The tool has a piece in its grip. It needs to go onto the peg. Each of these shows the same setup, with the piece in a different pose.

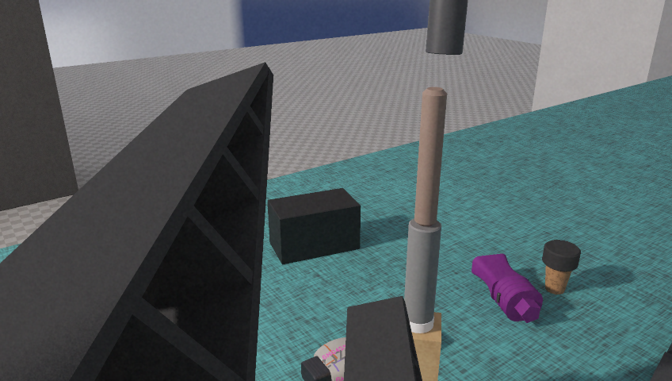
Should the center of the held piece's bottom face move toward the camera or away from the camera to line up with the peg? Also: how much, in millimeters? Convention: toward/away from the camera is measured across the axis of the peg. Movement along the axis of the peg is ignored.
toward, 8.1 mm

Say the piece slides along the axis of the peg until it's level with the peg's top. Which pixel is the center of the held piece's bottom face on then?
(441, 84)

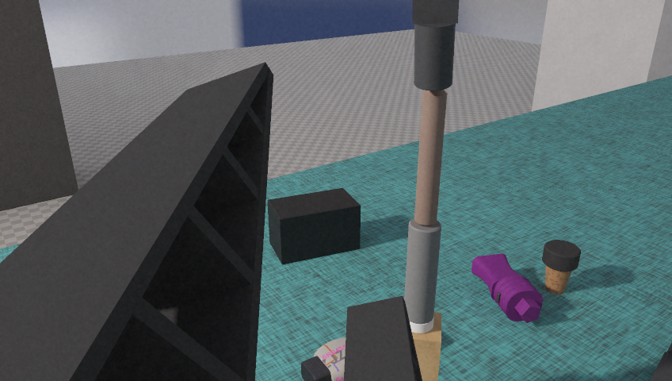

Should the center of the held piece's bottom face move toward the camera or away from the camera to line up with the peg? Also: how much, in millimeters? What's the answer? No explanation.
away, 5.4 mm

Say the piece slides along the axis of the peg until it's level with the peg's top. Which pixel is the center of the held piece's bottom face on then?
(432, 92)

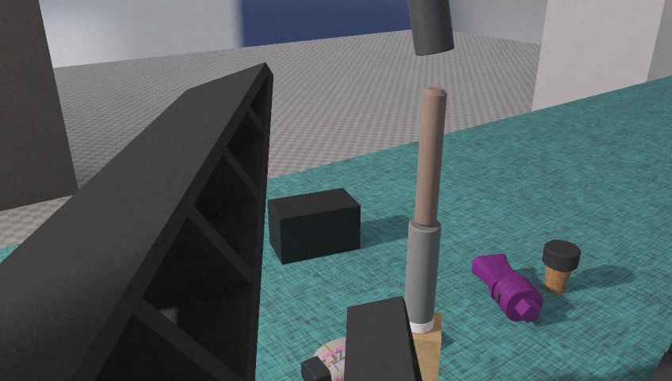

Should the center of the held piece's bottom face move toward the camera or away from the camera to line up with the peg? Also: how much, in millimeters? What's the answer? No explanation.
away, 6.8 mm

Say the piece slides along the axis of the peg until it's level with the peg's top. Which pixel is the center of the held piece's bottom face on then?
(431, 93)

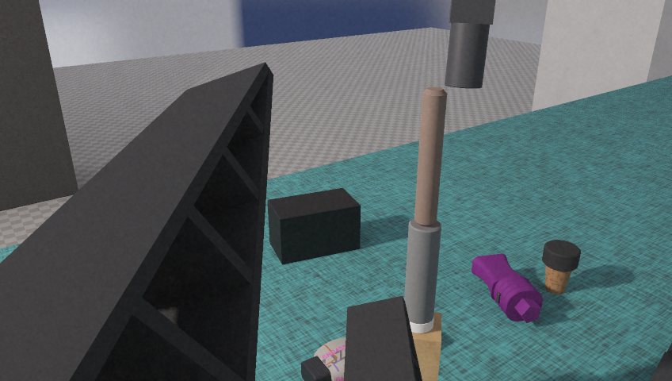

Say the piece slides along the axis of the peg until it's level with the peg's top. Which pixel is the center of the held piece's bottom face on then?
(462, 89)
